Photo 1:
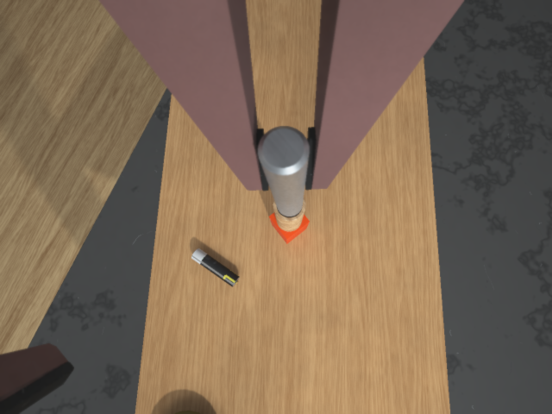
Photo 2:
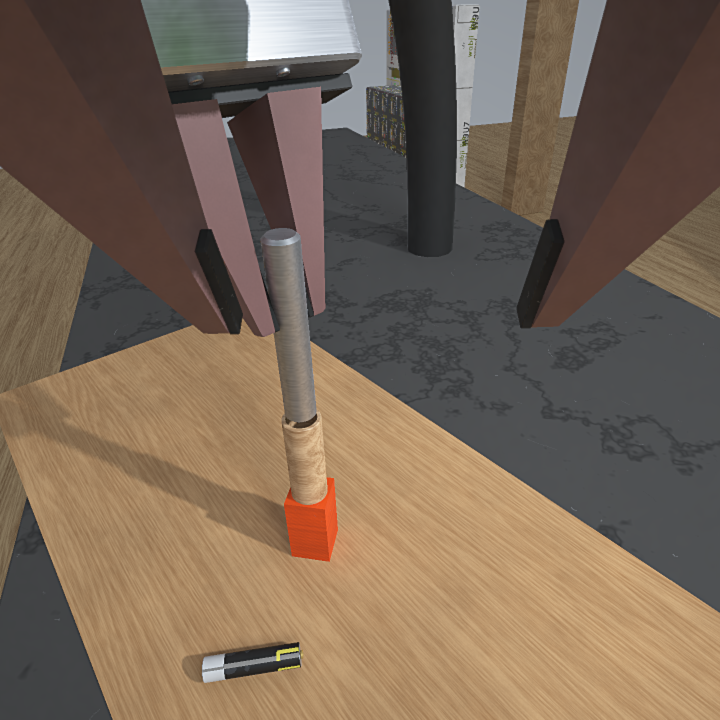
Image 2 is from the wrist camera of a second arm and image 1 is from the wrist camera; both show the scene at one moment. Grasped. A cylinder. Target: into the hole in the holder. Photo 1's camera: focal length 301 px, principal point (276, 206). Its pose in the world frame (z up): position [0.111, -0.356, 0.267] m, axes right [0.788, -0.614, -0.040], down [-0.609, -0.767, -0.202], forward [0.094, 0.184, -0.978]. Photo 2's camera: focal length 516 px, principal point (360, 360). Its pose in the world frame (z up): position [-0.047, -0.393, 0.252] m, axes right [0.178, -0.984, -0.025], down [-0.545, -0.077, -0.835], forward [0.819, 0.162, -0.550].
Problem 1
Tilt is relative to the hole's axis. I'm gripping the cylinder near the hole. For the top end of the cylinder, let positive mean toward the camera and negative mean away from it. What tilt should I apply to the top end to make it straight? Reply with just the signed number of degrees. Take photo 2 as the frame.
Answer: -2
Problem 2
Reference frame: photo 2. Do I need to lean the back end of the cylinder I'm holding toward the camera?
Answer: No.
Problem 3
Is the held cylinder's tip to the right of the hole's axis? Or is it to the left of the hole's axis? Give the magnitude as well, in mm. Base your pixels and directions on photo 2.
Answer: 0 mm
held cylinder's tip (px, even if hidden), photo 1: (289, 204)
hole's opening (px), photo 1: (289, 204)
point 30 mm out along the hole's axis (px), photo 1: (289, 192)
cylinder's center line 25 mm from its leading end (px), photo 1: (288, 195)
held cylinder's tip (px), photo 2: (301, 413)
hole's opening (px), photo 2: (301, 417)
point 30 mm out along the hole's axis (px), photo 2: (295, 365)
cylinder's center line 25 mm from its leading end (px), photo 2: (296, 372)
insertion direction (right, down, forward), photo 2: [0.03, 0.83, 0.55]
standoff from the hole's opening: 2 mm
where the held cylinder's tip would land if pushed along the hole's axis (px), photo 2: (301, 417)
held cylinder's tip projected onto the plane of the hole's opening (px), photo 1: (289, 204)
